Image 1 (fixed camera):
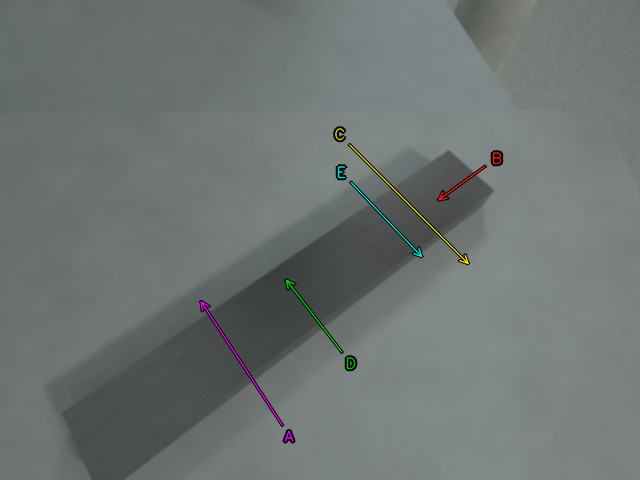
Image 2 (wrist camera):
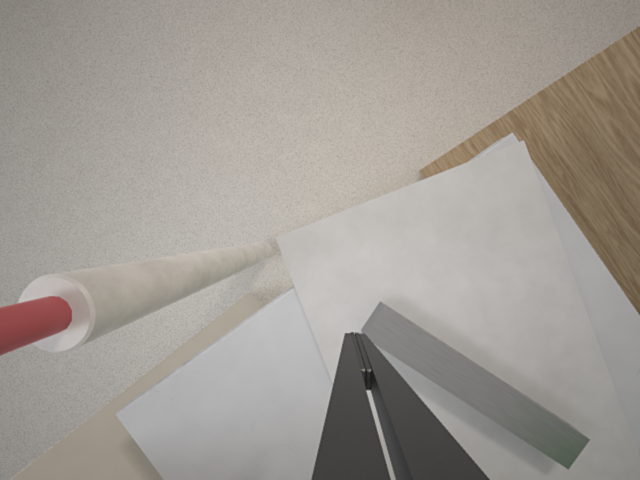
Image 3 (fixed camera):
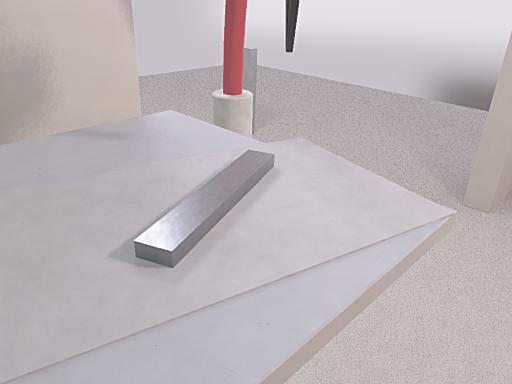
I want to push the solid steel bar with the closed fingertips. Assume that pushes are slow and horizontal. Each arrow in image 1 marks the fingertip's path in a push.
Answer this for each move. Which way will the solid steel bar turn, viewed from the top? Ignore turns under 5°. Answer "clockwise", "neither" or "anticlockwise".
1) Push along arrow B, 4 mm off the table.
neither
